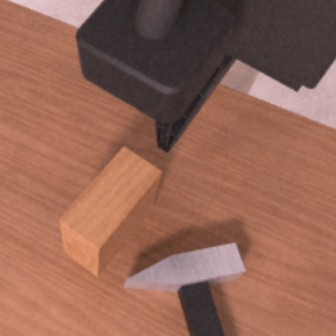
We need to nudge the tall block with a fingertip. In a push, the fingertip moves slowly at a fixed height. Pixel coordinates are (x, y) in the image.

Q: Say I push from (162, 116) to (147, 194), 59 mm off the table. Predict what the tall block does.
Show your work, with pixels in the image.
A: In the image, it goes mostly down.
The center of mass is at (110, 214). Projected to the push's height, it's at (111, 198).
The push's line passes right of the center of mass.
Pushing down, right of the center of mass, turns it clockwise.
Answer: It slides, and turns clockwise by about 20° (seen from above).
